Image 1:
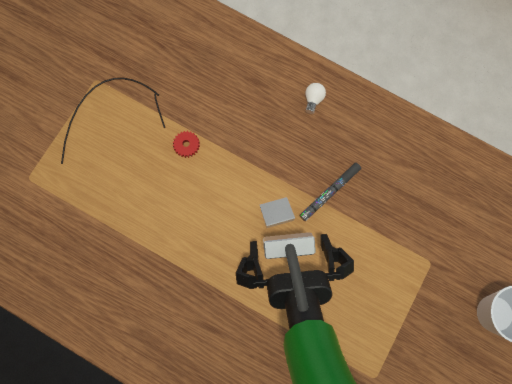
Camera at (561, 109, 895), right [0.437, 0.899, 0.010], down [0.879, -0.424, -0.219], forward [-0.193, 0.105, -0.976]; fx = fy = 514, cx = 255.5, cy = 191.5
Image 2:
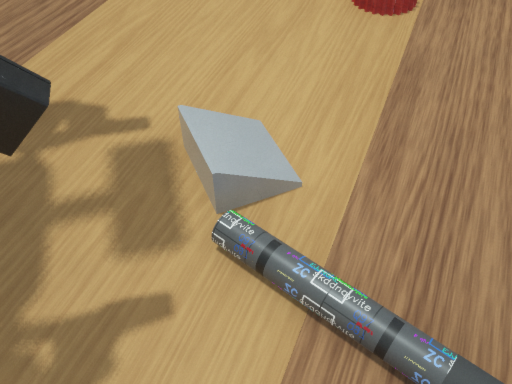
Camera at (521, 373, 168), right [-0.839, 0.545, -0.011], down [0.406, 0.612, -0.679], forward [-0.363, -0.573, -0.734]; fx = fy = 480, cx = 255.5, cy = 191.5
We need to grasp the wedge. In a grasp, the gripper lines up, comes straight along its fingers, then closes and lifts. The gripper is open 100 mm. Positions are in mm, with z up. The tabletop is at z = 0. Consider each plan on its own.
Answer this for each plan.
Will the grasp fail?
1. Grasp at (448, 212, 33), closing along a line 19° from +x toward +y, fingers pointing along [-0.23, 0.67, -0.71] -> Yes
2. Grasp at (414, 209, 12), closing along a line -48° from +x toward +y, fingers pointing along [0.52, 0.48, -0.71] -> Yes
